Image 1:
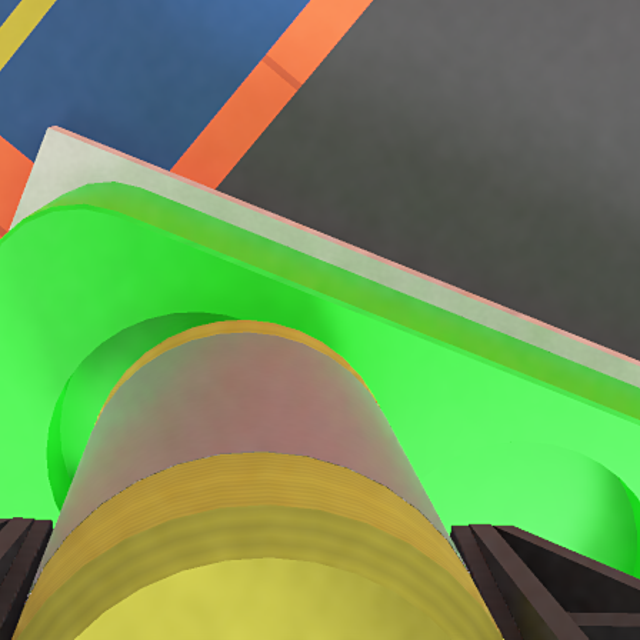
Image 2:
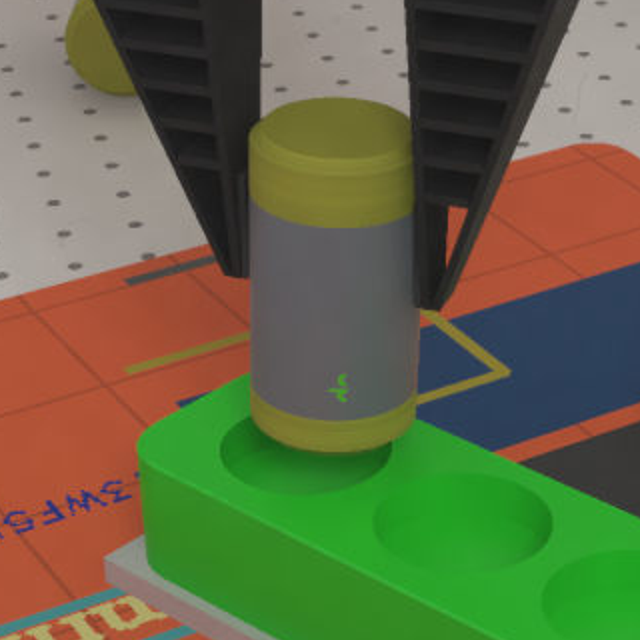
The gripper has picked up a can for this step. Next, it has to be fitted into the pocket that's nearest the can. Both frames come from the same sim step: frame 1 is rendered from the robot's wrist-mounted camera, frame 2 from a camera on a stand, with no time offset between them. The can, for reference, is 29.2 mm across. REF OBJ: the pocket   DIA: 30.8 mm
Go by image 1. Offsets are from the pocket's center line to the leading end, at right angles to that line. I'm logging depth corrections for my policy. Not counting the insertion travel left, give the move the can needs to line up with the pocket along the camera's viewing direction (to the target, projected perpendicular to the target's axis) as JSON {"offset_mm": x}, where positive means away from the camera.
{"offset_mm": 2}

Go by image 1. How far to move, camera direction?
2 mm away from the camera.

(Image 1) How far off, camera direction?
2 mm too close to the camera.

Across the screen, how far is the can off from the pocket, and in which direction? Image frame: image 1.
5 mm to the right

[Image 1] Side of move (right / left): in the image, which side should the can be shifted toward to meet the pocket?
Left

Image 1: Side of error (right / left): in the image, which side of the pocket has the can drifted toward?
Right

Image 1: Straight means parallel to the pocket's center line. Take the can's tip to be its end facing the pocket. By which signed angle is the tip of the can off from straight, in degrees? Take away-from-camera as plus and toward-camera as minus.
+2°

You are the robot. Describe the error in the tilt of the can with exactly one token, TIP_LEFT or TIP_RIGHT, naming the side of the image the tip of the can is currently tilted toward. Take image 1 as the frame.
TIP_LEFT

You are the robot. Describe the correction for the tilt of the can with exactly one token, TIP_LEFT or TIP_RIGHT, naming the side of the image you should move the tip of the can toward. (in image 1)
TIP_RIGHT
